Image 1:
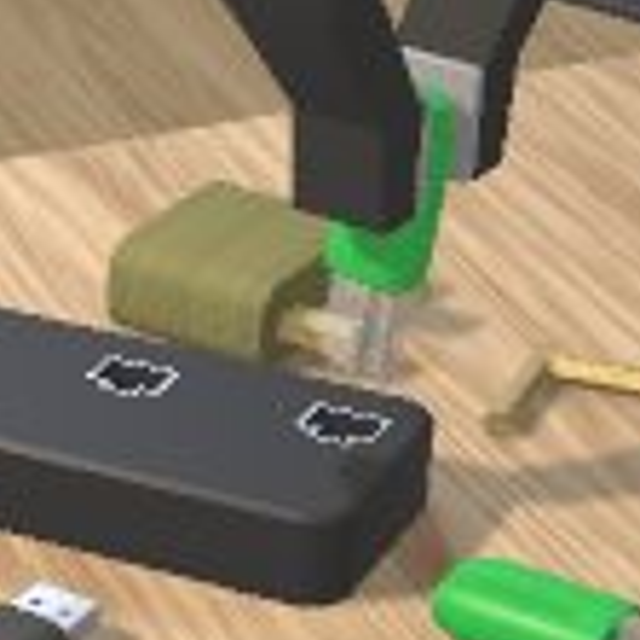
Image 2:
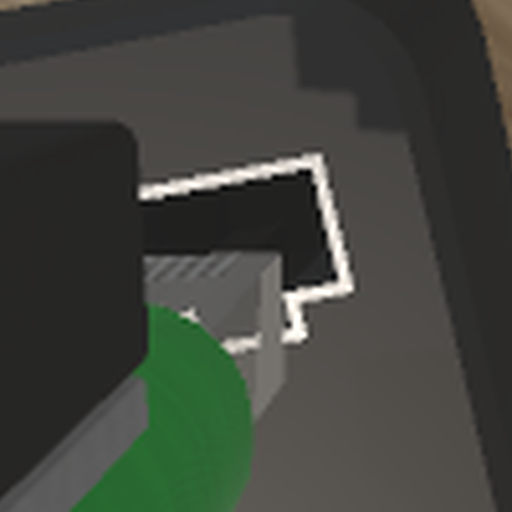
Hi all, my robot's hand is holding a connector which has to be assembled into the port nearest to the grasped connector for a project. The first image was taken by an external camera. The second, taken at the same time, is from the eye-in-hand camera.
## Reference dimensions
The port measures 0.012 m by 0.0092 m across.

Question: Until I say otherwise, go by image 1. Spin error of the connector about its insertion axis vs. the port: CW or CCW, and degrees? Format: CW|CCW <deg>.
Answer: CW 11
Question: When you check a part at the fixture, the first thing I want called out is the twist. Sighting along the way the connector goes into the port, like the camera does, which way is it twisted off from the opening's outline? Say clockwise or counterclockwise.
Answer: clockwise
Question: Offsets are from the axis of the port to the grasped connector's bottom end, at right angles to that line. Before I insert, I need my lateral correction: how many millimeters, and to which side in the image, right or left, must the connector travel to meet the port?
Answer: 1.6 mm, left
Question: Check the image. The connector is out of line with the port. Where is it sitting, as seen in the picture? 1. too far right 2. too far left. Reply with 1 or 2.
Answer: 1
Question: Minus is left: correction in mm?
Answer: -1.6 mm
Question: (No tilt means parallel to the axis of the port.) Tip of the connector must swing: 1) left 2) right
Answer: 2
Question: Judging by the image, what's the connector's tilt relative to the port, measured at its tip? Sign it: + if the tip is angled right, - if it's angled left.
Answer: -6°
